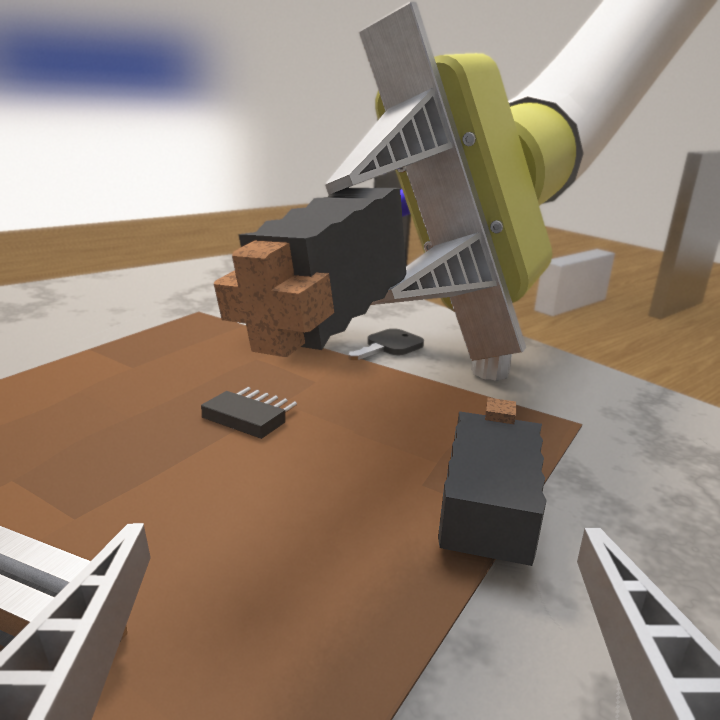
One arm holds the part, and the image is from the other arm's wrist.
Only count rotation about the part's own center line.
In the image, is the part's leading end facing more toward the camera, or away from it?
Toward

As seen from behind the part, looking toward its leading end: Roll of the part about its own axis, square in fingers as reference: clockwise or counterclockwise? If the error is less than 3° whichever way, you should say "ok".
Counterclockwise

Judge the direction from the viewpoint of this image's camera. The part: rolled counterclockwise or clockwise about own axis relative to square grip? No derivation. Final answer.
Clockwise

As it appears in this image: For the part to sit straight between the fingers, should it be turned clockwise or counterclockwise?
Counterclockwise
